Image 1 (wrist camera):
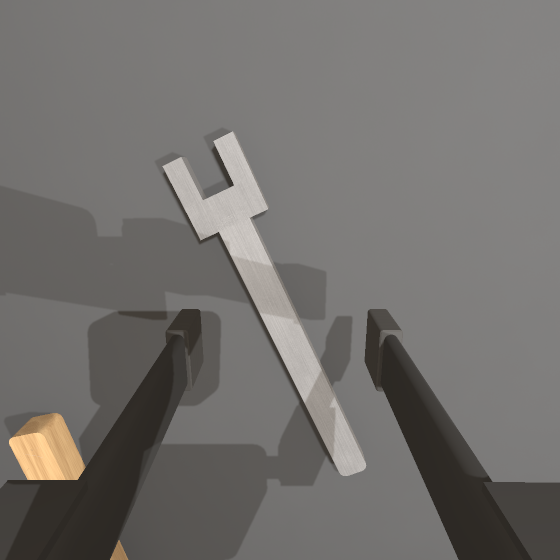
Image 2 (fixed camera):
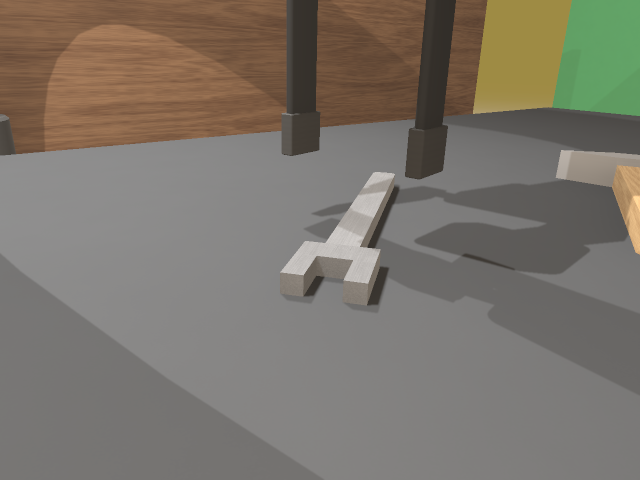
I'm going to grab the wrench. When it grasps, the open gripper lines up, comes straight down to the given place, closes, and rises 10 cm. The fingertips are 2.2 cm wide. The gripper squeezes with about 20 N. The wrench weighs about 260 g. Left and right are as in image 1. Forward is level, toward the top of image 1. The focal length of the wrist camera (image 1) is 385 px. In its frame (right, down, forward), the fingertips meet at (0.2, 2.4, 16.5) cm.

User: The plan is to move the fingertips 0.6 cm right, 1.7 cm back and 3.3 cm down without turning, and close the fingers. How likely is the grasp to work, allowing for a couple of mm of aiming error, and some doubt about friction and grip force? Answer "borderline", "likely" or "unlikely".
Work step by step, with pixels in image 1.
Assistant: Open fingertips: (228, 339) and (362, 339)
Their height above the table: 0.5 cm
Way in: clear.
The fingers overlap it by 0.5 cm from their tips.
Width at the pads: 2.7 cm
Once gripped, the pads press on it head-on.
Weight: about 260 g
Center of mass: (278, 313), 1.6 cm horizontally from the middle of where it's gripped
The pads can hold that.
Answer: likely
